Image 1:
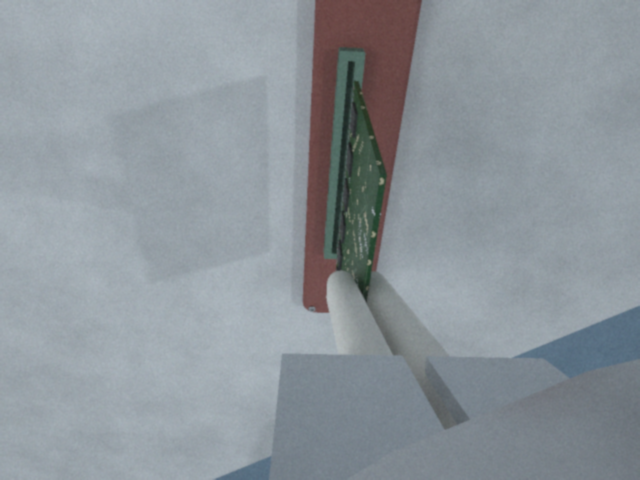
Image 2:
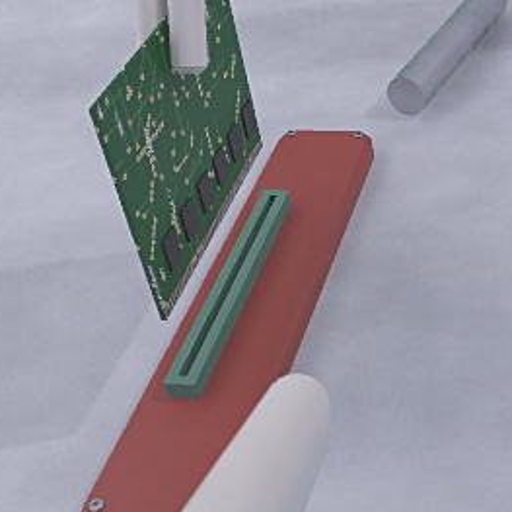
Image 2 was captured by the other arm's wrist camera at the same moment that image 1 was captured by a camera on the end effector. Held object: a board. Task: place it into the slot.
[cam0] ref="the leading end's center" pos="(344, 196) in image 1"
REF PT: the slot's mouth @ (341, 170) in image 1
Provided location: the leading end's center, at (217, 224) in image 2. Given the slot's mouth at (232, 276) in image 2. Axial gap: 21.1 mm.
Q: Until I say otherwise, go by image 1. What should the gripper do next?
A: It's lined up and straight, so guide it straight in.
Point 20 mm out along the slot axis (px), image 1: (344, 194)
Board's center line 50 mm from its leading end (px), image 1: (355, 279)
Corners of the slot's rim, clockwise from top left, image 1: (347, 64), (355, 64), (336, 251), (331, 251)
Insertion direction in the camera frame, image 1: [-0.01, -0.59, 0.81]
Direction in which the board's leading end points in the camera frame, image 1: [-0.02, -0.59, 0.81]
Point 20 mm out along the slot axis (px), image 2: (218, 227)
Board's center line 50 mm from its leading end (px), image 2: (177, 81)
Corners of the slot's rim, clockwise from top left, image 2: (268, 197), (275, 197), (188, 373), (179, 372)
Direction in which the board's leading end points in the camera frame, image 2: [0.06, 0.76, 0.64]
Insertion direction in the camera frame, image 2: [0.07, 0.76, 0.64]
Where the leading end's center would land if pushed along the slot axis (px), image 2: (232, 277)
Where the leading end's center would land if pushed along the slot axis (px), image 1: (341, 171)
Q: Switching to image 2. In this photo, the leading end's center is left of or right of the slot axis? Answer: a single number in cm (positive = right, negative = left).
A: -0.01
